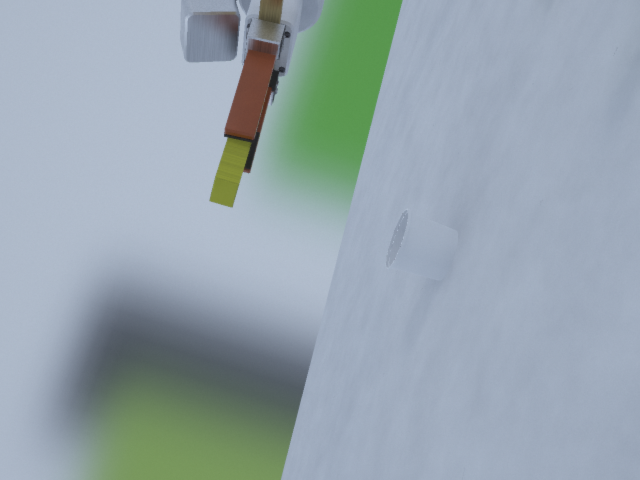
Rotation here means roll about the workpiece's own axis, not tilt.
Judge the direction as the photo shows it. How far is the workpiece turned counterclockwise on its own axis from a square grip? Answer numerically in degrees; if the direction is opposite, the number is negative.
-6
